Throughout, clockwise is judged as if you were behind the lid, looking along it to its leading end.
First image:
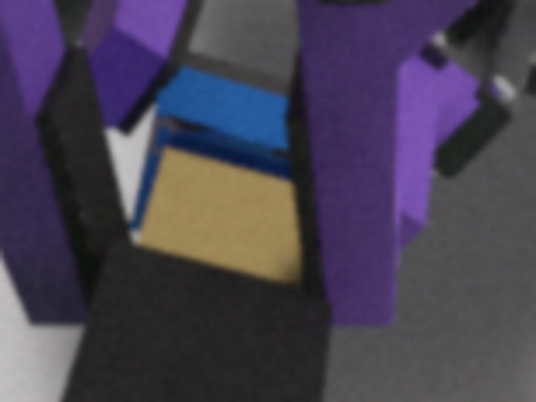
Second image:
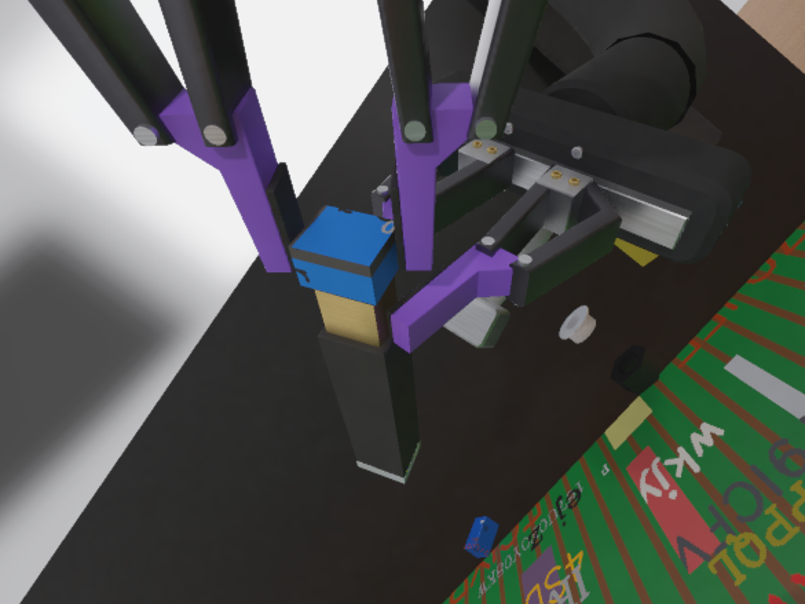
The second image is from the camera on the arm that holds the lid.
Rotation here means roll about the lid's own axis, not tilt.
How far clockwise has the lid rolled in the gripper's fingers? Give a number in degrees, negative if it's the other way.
+20
